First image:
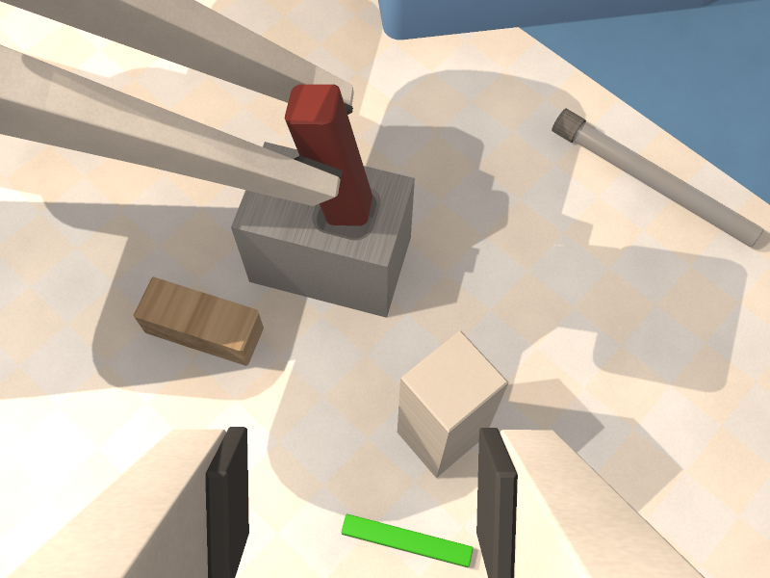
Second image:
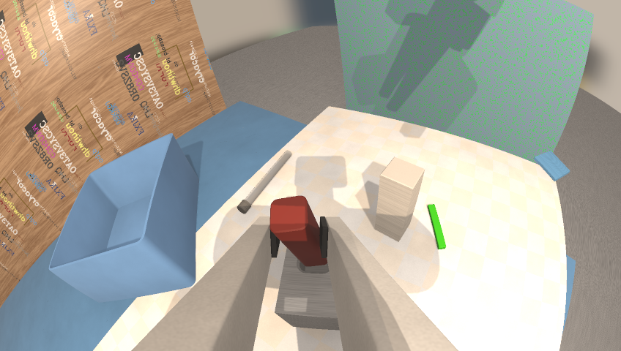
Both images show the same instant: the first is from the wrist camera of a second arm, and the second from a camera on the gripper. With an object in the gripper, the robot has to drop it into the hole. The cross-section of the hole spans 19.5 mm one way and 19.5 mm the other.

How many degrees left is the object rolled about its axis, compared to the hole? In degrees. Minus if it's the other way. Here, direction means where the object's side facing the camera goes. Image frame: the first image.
-8

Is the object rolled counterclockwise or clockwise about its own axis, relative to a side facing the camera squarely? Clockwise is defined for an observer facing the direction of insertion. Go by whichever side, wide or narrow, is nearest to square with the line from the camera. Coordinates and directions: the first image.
Clockwise

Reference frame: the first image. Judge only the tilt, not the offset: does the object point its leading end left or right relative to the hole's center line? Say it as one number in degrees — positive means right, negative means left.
9

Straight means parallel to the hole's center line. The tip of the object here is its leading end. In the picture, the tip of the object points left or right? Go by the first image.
right

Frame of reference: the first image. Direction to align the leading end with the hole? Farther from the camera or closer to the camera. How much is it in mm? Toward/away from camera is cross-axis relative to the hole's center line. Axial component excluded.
Farther, 0.4 mm

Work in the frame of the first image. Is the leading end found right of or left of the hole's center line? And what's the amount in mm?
Right, 1.1 mm

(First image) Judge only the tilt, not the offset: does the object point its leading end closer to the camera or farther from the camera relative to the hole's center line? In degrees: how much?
Closer, 6°

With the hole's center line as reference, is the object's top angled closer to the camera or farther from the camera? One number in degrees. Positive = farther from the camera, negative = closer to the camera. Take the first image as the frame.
6
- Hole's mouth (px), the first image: x=346, y=209
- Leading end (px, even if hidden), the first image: x=349, y=208
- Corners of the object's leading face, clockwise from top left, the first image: x=333, y=190, x=372, y=191, x=366, y=225, x=326, y=224
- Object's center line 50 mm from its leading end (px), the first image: x=317, y=118
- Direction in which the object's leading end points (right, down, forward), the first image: [0.16, 0.48, 0.86]
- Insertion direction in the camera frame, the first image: [-0.01, 0.40, 0.91]
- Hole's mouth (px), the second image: x=315, y=256
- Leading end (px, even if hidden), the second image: x=315, y=253
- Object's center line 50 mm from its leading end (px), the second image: x=292, y=220
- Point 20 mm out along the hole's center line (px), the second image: x=310, y=240
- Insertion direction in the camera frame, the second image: [0.16, 0.71, 0.69]
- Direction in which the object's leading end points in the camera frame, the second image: [0.22, 0.56, 0.80]
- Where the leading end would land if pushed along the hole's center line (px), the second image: x=315, y=255
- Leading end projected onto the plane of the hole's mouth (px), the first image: x=349, y=210

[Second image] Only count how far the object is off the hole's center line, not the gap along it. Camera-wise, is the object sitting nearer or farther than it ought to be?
farther

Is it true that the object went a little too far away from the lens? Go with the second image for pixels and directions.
Yes
